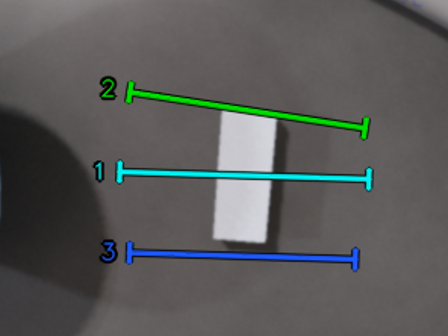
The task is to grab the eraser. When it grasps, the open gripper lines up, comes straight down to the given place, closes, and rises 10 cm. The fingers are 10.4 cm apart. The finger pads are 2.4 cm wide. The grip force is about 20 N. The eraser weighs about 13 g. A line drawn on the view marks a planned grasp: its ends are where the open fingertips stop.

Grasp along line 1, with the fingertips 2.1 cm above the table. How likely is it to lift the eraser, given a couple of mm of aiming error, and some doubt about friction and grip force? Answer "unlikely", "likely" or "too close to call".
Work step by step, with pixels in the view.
Open fingertips: [119, 171] and [368, 179]
Way in: clear.
Between the pads: nothing. They close 0.8 cm short of it.
Answer: unlikely
